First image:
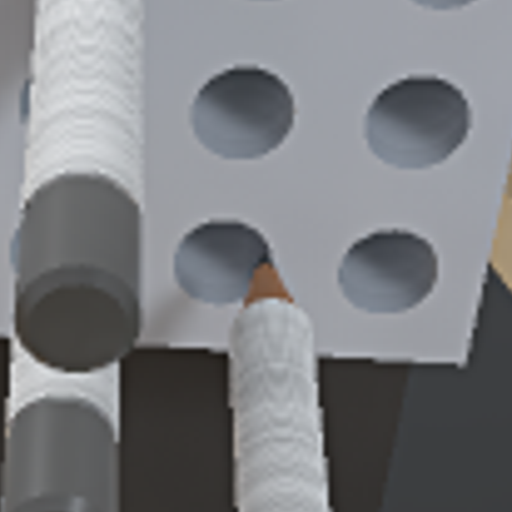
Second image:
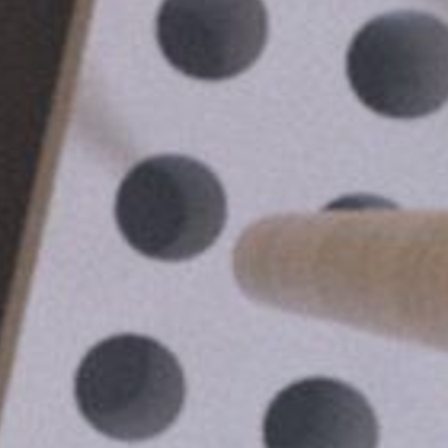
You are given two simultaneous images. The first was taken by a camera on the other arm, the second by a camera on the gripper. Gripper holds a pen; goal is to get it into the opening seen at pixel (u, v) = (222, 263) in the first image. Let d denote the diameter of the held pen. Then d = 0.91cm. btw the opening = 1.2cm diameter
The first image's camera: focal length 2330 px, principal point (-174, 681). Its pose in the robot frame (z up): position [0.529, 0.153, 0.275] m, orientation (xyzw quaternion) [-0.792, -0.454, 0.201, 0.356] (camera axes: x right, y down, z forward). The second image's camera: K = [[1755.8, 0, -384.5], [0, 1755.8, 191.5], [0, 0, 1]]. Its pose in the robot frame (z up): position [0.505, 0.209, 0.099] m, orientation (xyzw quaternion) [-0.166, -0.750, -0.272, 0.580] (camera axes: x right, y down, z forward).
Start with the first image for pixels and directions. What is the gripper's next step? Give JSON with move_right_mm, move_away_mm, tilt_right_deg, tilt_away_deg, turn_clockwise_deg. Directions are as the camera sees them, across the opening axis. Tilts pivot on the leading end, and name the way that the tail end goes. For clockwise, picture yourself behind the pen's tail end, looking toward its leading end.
{"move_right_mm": -5.0, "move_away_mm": 6.8, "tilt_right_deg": 0, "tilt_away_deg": 0, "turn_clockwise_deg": 0}
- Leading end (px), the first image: (264, 255)
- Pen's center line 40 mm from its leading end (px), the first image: (279, 457)
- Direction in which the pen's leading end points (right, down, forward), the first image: [0.10, -0.66, 0.74]
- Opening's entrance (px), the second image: (170, 207)
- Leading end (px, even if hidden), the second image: (250, 258)
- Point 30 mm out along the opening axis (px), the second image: (213, 204)
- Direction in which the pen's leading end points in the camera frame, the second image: [0.18, 0.02, 0.98]
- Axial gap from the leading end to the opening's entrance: 10.4 mm
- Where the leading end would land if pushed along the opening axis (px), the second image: (234, 256)
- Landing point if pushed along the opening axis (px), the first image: (261, 210)
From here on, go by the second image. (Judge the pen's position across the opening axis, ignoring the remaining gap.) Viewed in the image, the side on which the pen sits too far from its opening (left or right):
Right
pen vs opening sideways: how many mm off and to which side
6.6 mm, right
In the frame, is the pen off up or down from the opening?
down
